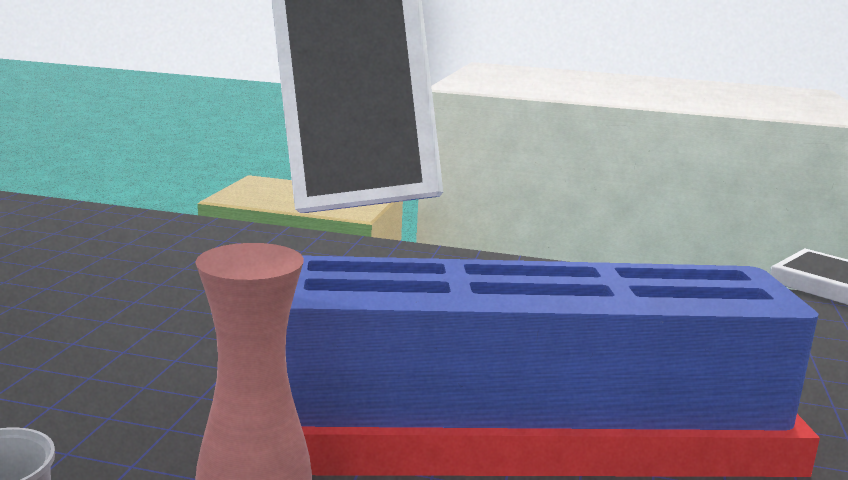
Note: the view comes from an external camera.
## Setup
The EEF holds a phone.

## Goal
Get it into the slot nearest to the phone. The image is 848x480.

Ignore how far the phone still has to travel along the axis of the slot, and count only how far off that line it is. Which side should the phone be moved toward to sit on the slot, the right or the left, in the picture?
right

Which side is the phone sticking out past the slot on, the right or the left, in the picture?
left

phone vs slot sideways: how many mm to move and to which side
3.7 mm, right

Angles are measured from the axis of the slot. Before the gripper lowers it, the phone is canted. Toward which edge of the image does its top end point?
Left

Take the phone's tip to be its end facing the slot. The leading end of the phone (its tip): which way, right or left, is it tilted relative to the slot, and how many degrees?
Right, 8°

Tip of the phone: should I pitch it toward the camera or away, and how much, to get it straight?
Away, 19°

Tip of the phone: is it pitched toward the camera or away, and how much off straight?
Toward, 19°
